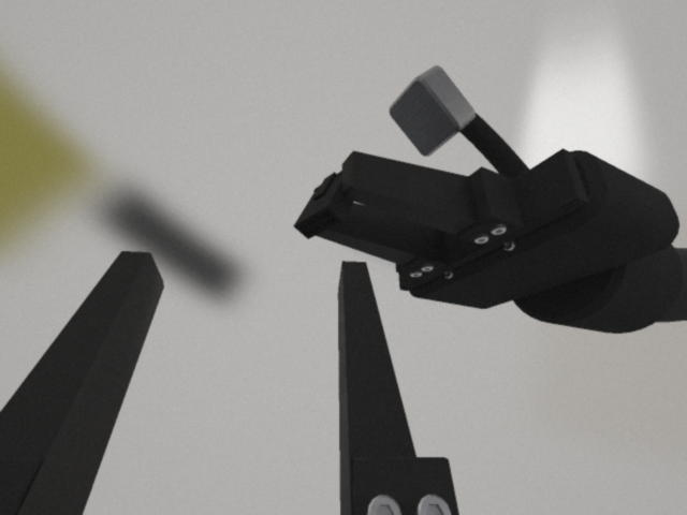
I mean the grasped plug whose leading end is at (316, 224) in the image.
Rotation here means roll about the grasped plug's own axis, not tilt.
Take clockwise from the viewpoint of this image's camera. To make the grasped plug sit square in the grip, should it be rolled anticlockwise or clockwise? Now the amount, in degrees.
12° anticlockwise
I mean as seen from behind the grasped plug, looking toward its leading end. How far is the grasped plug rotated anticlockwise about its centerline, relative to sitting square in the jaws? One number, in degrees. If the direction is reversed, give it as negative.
12
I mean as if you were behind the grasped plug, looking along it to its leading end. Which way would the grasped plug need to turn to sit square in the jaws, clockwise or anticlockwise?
Clockwise
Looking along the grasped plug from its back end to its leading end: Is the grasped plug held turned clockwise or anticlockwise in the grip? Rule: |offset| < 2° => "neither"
Anticlockwise
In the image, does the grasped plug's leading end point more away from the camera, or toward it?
Toward
